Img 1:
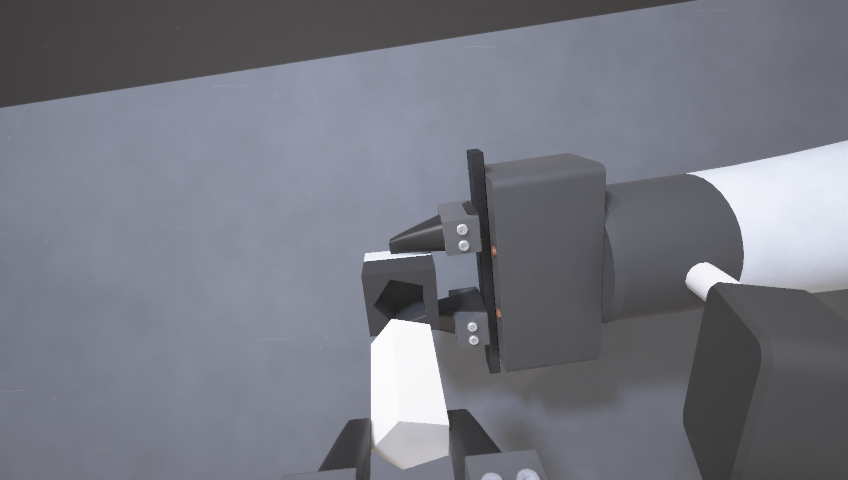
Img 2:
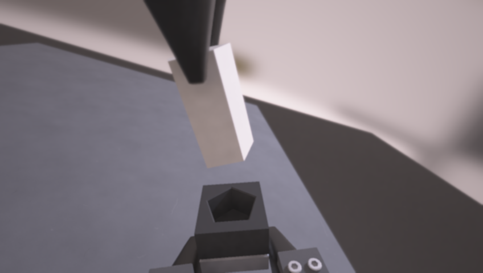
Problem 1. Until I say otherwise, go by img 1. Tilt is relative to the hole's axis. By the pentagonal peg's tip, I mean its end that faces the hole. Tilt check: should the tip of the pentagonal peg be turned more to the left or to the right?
right
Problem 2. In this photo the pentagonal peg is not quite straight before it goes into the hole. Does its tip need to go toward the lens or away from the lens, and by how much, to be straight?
Away from the lens, 10°
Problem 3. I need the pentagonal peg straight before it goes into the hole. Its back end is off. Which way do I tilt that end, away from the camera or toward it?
Toward the camera.
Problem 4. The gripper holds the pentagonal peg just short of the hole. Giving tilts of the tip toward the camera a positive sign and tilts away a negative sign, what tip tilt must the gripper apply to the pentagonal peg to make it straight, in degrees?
-10°
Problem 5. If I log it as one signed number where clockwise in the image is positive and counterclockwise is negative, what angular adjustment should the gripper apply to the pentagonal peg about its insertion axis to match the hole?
-2°
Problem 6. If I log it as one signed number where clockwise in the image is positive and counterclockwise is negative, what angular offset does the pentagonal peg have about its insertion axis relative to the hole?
2°
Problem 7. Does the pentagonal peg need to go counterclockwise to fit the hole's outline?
Yes
